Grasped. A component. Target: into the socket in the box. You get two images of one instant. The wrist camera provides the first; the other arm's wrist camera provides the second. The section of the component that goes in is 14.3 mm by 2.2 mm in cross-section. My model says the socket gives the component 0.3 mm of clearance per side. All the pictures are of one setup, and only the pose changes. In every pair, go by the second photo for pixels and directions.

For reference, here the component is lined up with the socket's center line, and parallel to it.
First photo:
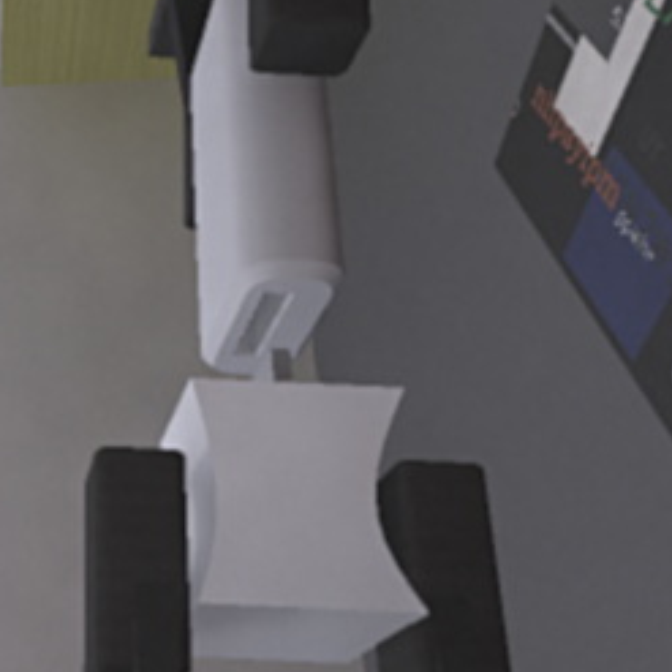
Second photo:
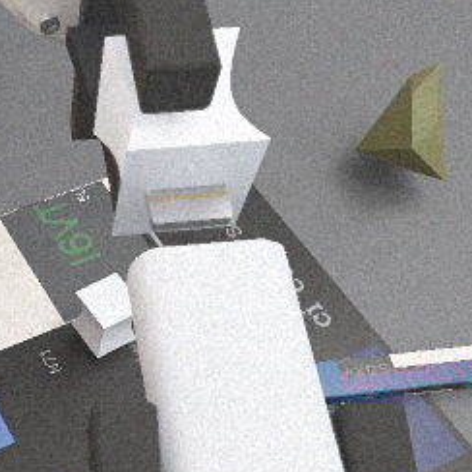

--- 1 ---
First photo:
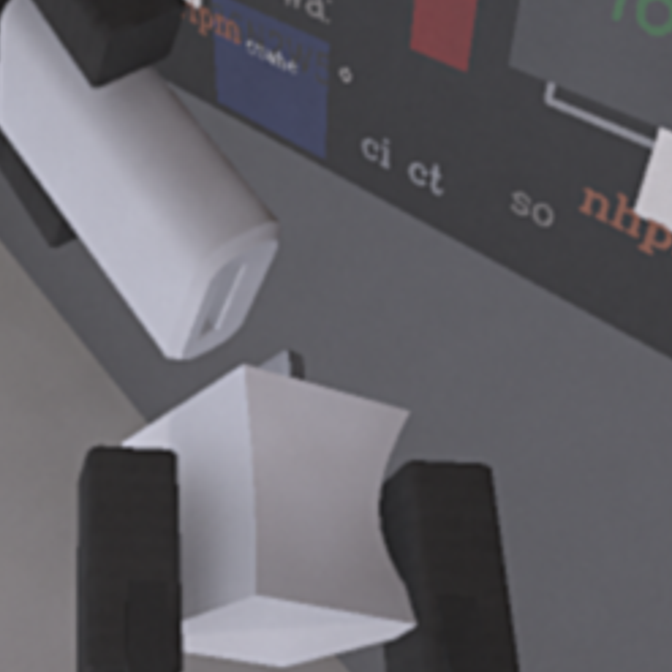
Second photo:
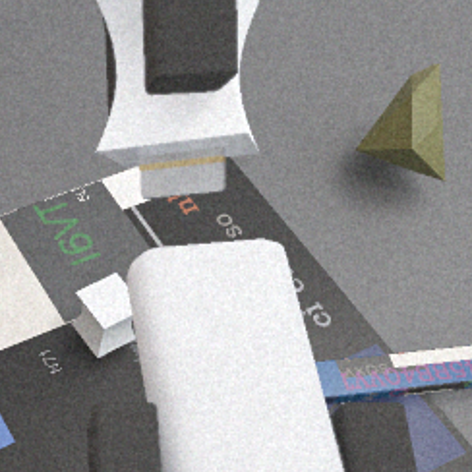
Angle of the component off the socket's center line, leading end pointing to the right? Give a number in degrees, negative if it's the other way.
-11
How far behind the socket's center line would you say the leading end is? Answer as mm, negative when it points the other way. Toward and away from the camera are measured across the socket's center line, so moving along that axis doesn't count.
-3
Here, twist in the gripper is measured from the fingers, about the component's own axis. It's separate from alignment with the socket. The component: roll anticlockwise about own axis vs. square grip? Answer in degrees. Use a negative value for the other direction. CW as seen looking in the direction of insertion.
-24
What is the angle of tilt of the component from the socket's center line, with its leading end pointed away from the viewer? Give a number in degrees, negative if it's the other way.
30
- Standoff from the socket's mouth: 11 mm

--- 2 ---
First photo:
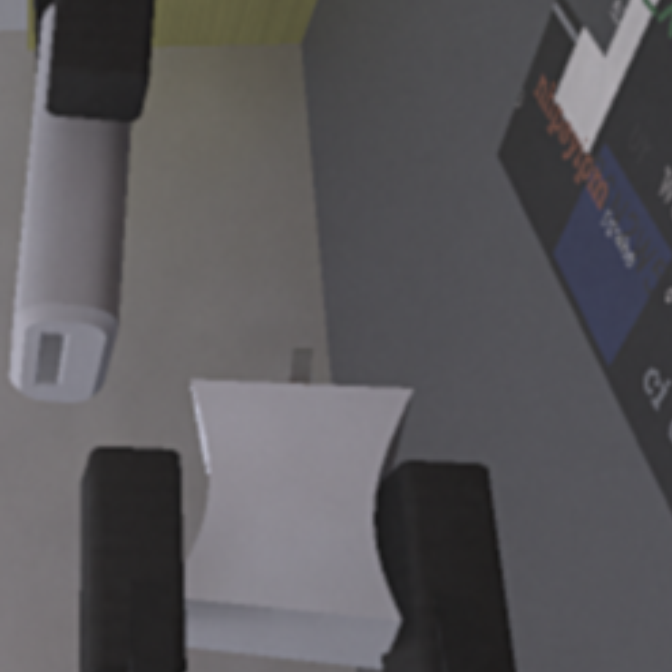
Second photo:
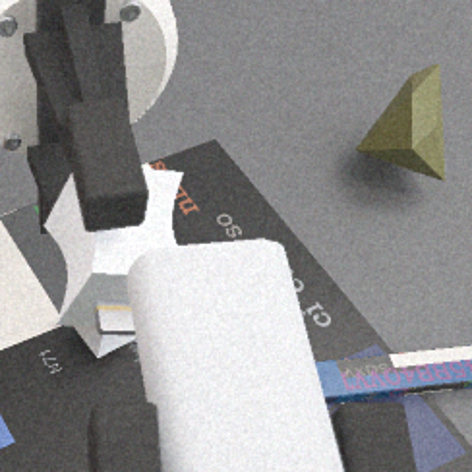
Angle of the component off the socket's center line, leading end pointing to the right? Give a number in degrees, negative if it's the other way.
-1
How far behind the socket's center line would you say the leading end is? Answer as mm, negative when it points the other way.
27
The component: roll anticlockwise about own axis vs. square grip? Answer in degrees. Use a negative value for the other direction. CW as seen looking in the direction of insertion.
16
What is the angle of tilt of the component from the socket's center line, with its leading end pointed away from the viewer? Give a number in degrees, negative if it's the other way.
4
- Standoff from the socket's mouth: 2 mm
